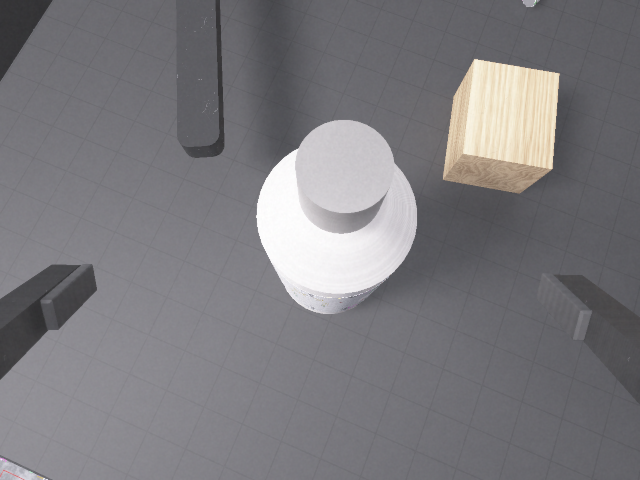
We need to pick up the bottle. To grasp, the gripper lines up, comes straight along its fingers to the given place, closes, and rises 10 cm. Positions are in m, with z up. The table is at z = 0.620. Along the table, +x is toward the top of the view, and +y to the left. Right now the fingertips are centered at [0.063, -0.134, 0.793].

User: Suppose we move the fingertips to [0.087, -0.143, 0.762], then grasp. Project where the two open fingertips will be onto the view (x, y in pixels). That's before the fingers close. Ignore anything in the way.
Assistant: [177, 214] and [509, 221]

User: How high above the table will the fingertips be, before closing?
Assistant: 0.142 m

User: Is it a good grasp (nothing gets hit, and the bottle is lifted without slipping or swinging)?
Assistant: No

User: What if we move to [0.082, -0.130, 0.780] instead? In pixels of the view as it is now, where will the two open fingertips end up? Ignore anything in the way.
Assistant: [109, 213] and [490, 221]

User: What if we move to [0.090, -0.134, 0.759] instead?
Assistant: [155, 207] and [477, 214]
